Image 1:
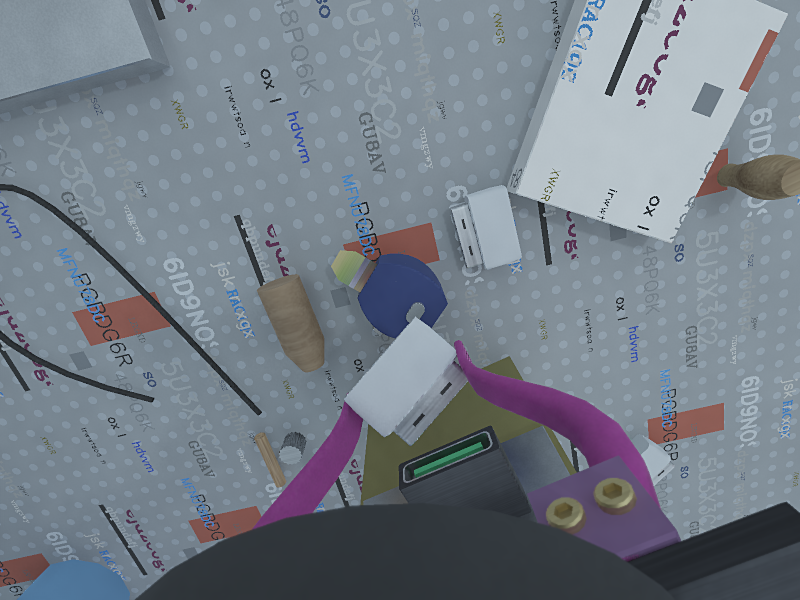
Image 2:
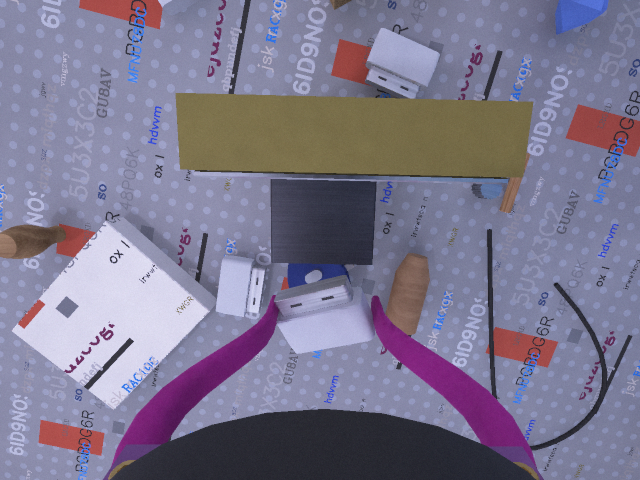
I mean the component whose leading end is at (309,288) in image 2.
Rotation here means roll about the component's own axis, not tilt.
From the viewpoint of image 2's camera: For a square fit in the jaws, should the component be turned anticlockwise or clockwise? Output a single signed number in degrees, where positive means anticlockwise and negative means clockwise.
9

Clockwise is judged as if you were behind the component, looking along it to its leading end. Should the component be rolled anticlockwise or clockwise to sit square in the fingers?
clockwise

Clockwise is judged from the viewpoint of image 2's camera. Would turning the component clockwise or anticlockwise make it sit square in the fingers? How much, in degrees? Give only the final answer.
9 degrees anticlockwise
